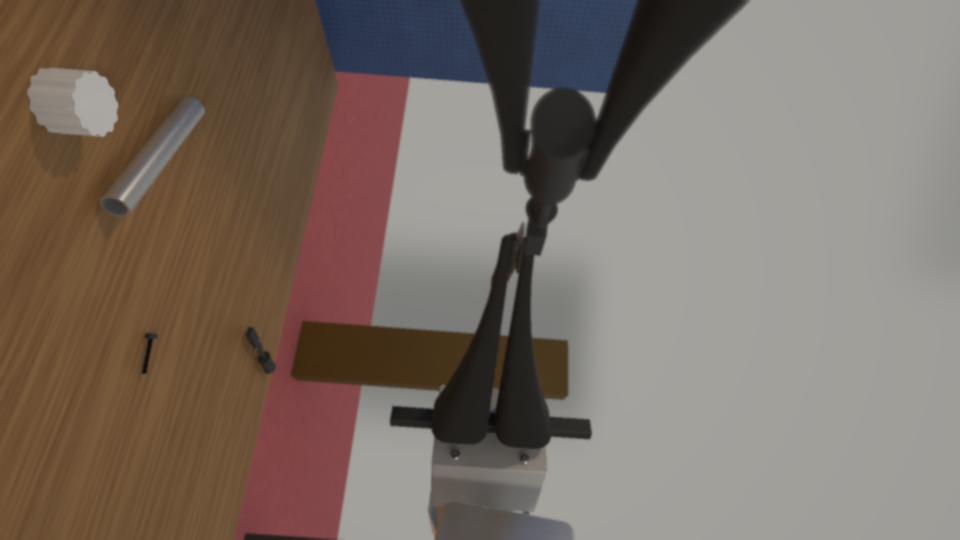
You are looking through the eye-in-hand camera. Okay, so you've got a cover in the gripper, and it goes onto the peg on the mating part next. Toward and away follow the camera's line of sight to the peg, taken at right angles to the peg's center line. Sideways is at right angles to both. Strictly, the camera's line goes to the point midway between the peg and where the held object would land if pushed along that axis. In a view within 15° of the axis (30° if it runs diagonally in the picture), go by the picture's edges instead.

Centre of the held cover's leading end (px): [533, 241]
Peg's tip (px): [523, 228]
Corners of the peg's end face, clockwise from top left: [521, 221], [525, 221], [524, 236], [520, 235]
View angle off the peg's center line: 16°
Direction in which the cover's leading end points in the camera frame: [0.02, 0.25, 0.97]
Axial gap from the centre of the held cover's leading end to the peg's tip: 1 mm
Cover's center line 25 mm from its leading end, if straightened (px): [545, 222]
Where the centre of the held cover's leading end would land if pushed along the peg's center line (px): [533, 242]

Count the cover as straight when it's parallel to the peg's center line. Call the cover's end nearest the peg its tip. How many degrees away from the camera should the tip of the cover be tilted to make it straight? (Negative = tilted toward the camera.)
2°

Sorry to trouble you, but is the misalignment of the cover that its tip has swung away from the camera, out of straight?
No

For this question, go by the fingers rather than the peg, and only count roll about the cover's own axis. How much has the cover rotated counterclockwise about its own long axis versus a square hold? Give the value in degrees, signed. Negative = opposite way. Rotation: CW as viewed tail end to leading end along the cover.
0

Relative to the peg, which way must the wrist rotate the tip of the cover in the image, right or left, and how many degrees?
Left, 5 degrees

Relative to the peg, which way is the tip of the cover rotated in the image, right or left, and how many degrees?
Right, 5 degrees

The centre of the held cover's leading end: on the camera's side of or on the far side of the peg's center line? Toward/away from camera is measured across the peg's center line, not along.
Camera's side

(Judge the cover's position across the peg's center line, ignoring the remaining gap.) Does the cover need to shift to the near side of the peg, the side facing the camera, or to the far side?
far
